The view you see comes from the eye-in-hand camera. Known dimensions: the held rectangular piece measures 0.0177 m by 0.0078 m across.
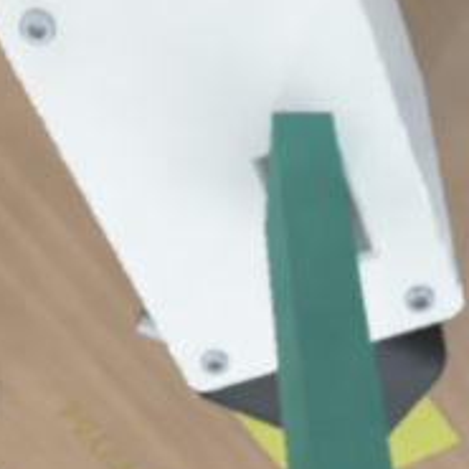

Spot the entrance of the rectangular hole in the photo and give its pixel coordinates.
[317, 209]

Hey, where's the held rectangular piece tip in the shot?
[296, 170]

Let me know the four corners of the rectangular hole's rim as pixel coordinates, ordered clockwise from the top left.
[257, 162], [329, 137], [374, 254], [307, 275]

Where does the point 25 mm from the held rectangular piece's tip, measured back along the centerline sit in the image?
[312, 287]

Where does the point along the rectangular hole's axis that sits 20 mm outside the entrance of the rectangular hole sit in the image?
[324, 302]

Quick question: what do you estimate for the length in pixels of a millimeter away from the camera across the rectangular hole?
6.3

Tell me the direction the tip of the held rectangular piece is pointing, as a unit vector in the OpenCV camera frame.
[-0.02, -0.74, 0.67]

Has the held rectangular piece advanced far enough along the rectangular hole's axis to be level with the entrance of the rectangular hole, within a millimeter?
yes

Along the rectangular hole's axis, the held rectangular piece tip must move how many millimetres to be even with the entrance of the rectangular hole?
0.3 mm

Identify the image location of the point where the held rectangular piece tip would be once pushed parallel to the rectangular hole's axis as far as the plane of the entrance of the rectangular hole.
[296, 169]

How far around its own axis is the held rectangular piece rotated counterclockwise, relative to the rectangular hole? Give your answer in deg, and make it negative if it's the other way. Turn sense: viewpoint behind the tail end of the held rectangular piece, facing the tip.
-24

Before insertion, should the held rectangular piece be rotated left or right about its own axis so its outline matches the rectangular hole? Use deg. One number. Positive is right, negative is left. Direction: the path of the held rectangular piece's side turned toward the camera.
-24

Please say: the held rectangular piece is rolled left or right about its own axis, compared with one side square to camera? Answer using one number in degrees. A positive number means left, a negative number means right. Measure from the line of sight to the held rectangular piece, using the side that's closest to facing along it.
-11

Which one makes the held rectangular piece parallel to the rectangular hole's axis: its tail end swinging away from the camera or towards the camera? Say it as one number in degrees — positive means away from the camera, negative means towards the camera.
0

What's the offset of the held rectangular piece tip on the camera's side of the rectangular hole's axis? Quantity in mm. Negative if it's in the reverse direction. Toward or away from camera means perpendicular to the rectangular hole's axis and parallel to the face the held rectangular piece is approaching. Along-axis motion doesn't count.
6.5

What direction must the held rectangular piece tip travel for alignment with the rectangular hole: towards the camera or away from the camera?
away

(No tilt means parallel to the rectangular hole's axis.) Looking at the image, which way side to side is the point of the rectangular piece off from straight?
Left

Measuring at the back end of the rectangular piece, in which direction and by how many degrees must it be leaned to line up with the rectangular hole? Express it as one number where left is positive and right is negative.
+2°
